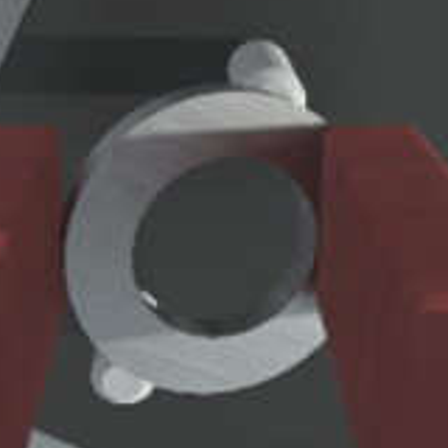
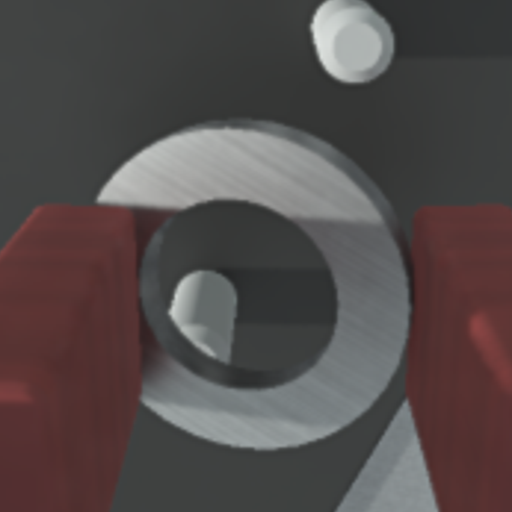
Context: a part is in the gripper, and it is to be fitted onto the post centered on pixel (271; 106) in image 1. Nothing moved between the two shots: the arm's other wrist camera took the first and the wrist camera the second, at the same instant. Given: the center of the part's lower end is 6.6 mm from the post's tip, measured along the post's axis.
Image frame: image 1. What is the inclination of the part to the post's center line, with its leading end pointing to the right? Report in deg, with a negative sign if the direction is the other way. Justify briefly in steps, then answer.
Leading end at (213, 235)
10 mm back along its center line: (247, 274)
If it were straight, that would be at (216, 278)
The difference has a component of 30.4 px to the right
At about 11.6 px/mm, that's 30.4 / 11.6 = 2.6 mm
Its tail end leans asin(2.6 / 10) = 15° that way, so its leading end points to the left
Answer: -15
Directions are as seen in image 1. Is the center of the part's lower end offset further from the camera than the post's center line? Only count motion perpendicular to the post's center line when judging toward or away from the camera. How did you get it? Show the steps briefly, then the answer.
Image 1: leading end at (213, 235), post at (271, 106)
Image 2: leading end at (250, 280), post at (193, 361)
Let g be the gap along the axis, d the offset away from image 1's camera, and s the offset to the right in image 1
s ≈ -8.0 mm
In image 1 it looks 9.7 mm out along the axis: 0.26 g + 0.95 d + 0.16 s = 9.7
In image 2 it looks -8.2 mm out along the axis: 0.43 g - 0.83 d + 0.35 s = -8.2
Solving: g = 6.4 mm, d = 9.8 mm
Answer: Yes
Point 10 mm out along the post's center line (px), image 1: (281, 133)
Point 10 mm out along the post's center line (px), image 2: (184, 407)
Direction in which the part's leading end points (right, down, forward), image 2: [0.27, -0.21, 0.94]
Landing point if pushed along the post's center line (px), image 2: (252, 257)
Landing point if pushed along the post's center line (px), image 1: (211, 211)
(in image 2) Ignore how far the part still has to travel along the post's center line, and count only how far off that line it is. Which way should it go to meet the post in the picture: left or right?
Left
